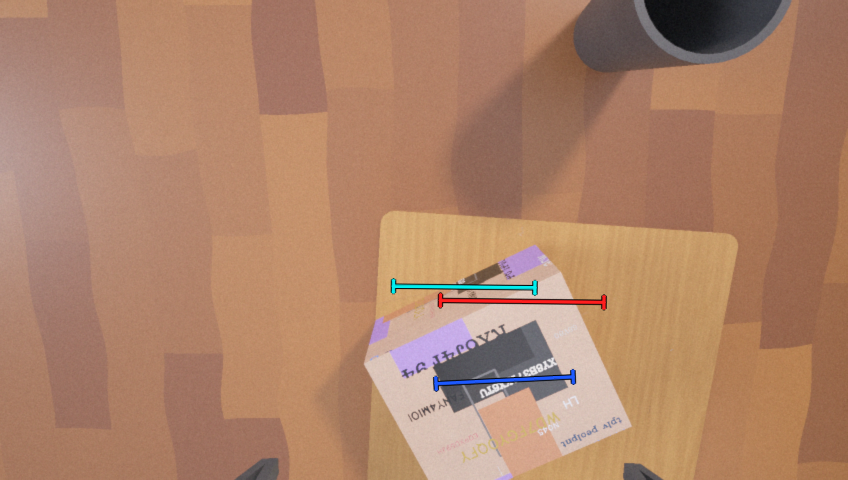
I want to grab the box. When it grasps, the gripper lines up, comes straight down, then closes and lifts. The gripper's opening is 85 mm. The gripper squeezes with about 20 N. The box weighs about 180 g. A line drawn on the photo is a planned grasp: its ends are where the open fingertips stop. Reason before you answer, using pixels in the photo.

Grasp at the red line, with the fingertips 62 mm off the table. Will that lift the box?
Open fingertips: (440, 300) and (604, 302)
Way in: clear.
The fingers overlap it by 4 mm from their tips.
They meet a corner or a slope.
That's too steep for friction to hold.
Answer: No
